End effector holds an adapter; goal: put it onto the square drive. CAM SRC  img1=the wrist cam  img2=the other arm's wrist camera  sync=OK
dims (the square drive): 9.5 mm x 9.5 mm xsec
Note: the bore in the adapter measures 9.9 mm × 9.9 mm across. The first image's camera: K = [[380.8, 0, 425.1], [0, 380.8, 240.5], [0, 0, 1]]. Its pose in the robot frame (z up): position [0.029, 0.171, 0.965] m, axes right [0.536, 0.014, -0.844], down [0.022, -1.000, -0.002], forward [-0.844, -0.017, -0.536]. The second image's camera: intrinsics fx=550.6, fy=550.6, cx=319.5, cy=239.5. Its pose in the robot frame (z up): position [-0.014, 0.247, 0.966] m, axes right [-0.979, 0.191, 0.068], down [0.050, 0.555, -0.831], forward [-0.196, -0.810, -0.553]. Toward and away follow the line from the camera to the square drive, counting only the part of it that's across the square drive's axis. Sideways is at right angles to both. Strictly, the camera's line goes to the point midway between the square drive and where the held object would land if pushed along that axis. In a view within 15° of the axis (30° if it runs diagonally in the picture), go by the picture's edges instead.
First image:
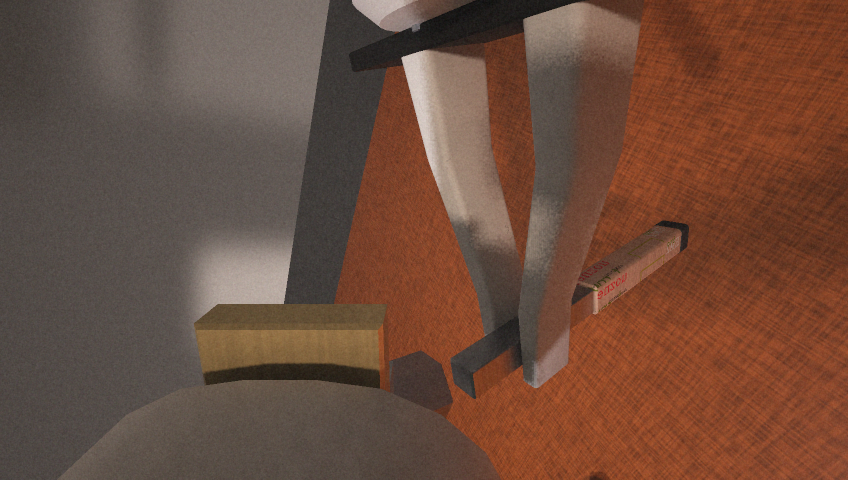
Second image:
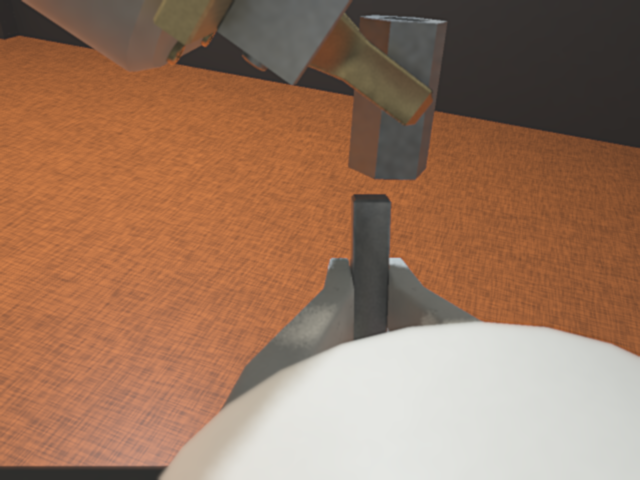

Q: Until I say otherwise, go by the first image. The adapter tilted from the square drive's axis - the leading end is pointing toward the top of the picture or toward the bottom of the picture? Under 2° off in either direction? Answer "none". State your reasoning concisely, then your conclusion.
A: Leading end at (433, 385)
10 mm back along its center line: (401, 397)
If it were straight, that would be at (403, 404)
The difference has a component of 6.7 px toward the top of the picture
At about 3.94 px/mm, that's 6.7 / 3.94 = 1.7 mm
Its rear end leans asin(1.7 / 10) = 10° that way, so its leading end points toward the bottom of the picture
So: down
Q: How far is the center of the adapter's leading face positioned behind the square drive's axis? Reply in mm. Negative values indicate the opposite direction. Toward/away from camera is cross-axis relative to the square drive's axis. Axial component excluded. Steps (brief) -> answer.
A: The first image: leading end at (433, 385), square drive at (461, 379)
The second image: leading end at (387, 168), square drive at (370, 196)
Let g be the gap along the axis, d the offset away from the first image's camera, and s the offset downward in the first image
s ≈ -2.9 mm
In the first image it looks 7.5 mm out along the axis: 0.91 g + 0.42 d + 0.01 s = 7.5
In the second image it looks 3.9 mm across the axis (right is positive): 0.62 d - 0.79 s = 3.9
Solving: g = 7.1 mm, d = 2.6 mm
So: 2.6
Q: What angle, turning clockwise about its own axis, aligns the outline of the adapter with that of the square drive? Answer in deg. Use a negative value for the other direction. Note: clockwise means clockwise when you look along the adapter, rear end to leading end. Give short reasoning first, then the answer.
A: Across its leading end, its midline runs from (418, 360) to (449, 412)
Matched to the square drive, that would run from (417, 369) to (451, 402)
So it's rolled about 24° clockwise
So: -24
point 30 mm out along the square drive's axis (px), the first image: (368, 443)
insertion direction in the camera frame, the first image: [0.80, -0.33, 0.50]
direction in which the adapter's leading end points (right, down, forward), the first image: [0.85, -0.14, 0.51]
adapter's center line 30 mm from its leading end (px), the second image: (401, 42)
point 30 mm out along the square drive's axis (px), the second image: (373, 73)
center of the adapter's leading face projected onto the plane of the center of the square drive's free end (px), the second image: (386, 196)
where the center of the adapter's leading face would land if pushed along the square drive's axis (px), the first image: (452, 372)
